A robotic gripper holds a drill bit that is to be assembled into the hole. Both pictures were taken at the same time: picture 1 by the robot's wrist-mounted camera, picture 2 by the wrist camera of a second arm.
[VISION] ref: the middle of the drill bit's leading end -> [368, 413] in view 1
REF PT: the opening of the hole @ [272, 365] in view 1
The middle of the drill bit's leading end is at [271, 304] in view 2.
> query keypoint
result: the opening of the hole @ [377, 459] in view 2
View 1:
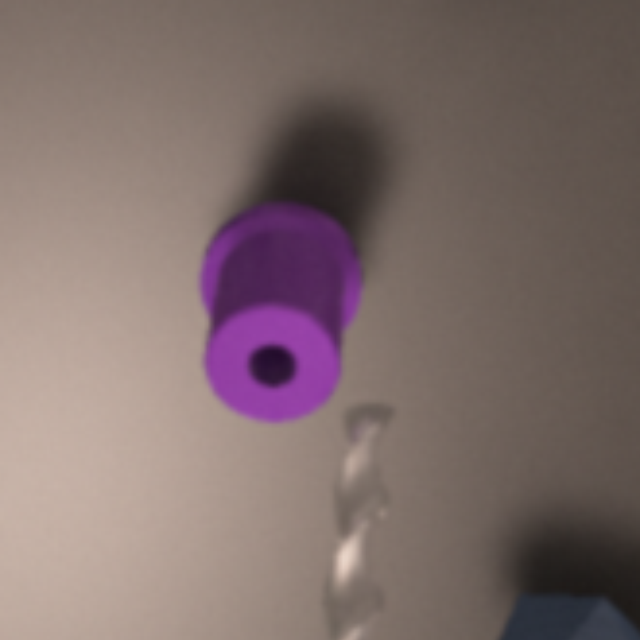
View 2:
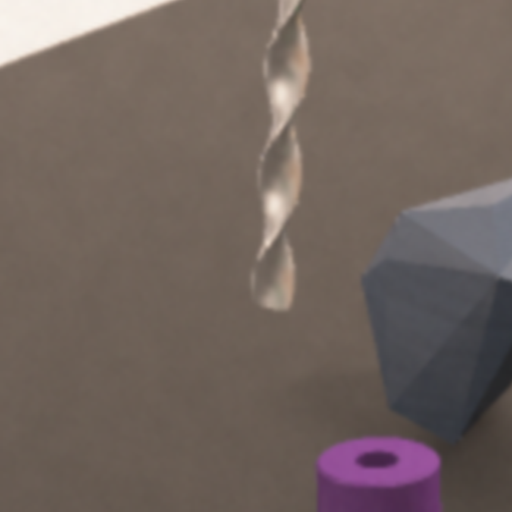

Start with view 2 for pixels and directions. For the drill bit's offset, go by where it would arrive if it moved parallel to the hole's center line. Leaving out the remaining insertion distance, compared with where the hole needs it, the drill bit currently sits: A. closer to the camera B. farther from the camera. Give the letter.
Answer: B

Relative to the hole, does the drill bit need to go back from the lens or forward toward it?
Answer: Forward toward the lens, 3.0 mm.

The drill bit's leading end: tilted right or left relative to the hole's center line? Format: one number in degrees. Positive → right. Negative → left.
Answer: -6

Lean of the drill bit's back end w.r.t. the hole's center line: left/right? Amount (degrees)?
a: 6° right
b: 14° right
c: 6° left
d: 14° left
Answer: a

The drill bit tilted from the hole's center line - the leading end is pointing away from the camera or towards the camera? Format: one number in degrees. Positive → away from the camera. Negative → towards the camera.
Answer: -3

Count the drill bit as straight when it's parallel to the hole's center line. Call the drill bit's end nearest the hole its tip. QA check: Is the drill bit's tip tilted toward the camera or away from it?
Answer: The tip is tilted 3° toward the camera.

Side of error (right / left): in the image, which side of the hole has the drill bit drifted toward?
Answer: Left

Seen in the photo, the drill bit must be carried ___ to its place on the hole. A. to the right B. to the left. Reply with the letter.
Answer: A
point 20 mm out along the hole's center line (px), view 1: [261, 471]
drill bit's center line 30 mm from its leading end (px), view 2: [287, 54]
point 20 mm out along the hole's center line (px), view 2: [371, 302]
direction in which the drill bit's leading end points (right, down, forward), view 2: [-0.03, 0.95, 0.32]
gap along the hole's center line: 19.2 mm
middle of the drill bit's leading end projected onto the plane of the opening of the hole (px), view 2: [278, 454]
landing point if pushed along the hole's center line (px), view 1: [370, 314]

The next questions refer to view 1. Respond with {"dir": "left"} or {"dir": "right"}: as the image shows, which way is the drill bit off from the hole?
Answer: {"dir": "right"}

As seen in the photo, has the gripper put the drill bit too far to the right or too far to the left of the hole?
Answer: It has put it too far to the right.
